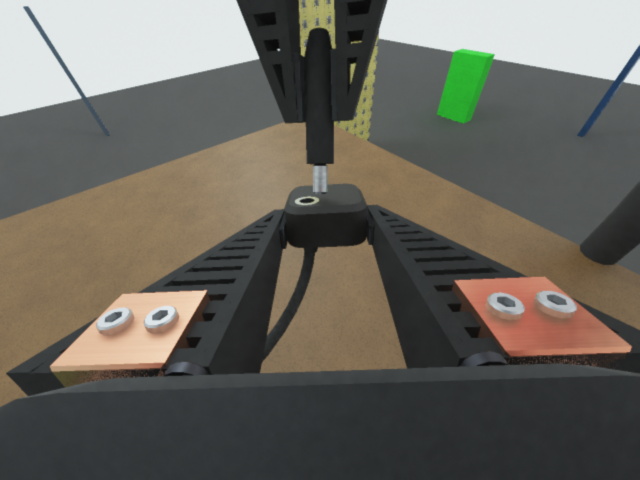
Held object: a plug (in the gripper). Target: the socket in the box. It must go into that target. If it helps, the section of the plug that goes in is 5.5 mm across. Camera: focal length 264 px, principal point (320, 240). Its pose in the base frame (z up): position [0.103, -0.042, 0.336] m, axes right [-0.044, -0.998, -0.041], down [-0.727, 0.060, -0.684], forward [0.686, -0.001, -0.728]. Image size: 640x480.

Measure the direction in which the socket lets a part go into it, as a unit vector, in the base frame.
[-0.32, 0.00, -0.95]
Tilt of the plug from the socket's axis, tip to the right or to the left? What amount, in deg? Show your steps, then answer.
Tip at (320, 193)
50 mm back along its center line: (319, 42)
If it were straight, that would be at (311, 28)
The difference has a component of 8.1 px to the right
At about 3.2 px/mm, that's 8.1 / 3.2 = 2.5 mm
Its tail end leans asin(2.5 / 50) = 3° that way, so its tip points to the left
Final answer: 3 deg left
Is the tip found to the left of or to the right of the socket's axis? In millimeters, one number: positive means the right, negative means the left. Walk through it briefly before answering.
Tip at (320, 193), socket at (306, 200)
Gap along the axis ≈ 2.3 mm
Pushed straight in, it lands at (320, 199)
Its miss has a component of 13.9 px to the right
Scale that way ≈ 2.61 px/mm
Offset = 13.9 / 2.61 = 5.3 mm
Final answer: 5.3
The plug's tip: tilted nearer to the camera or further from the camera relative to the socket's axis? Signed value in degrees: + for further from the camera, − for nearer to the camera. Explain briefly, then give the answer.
If it were straight, the plug would be seen about 72° from end-on
It's seen about 86° from end-on
Its tail end leans 86 - 72 = 14° further from the camera, so its tip points nearer to the camera
Final answer: -14
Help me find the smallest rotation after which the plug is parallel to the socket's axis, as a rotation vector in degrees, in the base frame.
[-3, -14, 1]
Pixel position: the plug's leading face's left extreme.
(315, 193)
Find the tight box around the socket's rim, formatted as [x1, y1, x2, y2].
[299, 198, 314, 203]
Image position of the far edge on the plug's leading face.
(320, 193)
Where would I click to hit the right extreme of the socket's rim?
(314, 200)
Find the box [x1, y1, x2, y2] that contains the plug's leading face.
[315, 193, 325, 194]
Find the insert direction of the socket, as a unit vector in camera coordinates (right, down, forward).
[0.05, 0.88, 0.47]
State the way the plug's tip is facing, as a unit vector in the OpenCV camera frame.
[0.01, 0.97, 0.24]
